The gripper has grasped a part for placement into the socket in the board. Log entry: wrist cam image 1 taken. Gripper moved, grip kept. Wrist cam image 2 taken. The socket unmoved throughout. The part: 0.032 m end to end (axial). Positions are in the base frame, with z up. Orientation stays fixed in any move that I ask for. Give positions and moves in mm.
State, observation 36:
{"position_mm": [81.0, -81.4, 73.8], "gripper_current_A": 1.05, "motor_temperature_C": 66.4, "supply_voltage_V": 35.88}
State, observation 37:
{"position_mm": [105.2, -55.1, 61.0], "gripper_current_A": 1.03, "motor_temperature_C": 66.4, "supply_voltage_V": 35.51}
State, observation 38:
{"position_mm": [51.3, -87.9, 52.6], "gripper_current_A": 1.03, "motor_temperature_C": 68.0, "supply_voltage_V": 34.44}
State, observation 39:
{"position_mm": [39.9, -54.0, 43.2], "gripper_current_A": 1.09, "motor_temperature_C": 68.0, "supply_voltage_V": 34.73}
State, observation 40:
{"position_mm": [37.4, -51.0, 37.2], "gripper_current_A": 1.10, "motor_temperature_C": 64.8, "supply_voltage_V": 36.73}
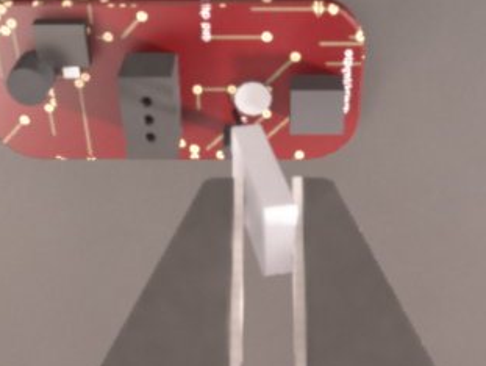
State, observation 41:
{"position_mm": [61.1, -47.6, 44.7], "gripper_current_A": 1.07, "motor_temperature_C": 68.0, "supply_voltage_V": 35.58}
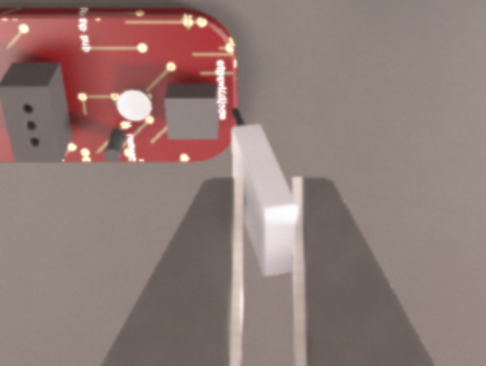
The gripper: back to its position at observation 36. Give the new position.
[81.0, -81.4, 73.8]
